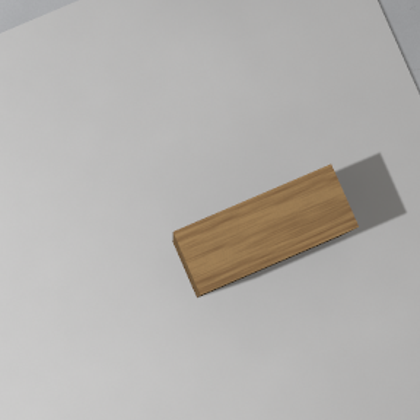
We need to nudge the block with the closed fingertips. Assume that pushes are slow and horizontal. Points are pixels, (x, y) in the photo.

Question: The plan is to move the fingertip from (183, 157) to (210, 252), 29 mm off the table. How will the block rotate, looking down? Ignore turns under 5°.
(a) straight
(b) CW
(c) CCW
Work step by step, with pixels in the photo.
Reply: In the photo, it goes mostly down.
The center of mass is at (260, 234). Projected to the push's height, it's at (263, 231).
The push's line passes left of the center of mass.
Pushing down, left of the center of mass, turns it counterclockwise.
Answer: c
